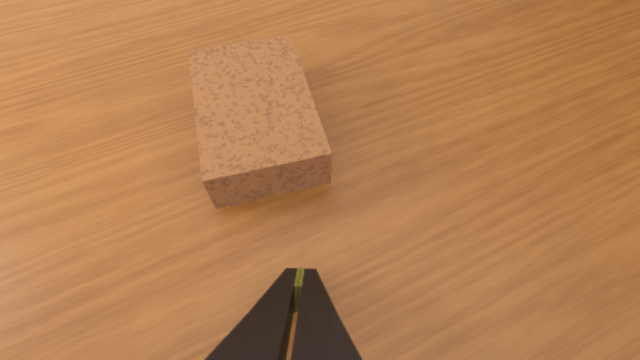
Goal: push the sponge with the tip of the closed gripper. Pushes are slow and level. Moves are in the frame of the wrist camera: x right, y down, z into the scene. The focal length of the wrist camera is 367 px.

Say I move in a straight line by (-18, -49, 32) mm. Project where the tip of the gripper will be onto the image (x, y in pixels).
(272, 174)

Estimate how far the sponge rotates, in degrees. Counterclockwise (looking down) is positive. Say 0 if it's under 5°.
0
